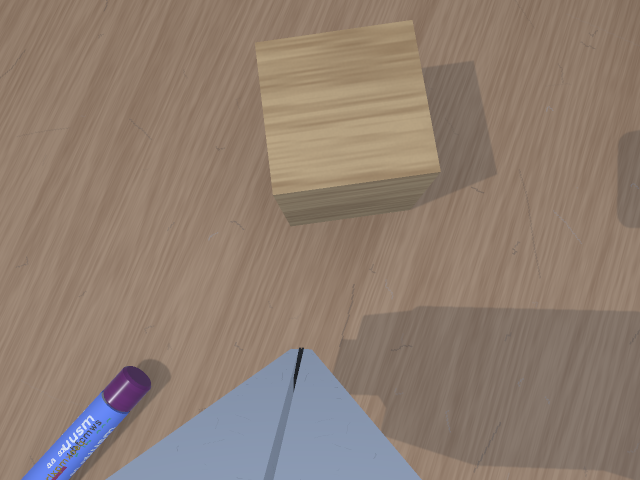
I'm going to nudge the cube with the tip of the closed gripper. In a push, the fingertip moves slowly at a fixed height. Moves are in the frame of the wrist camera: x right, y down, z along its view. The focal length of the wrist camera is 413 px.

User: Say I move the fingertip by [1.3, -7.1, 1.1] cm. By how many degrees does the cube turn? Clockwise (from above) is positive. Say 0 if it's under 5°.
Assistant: 0
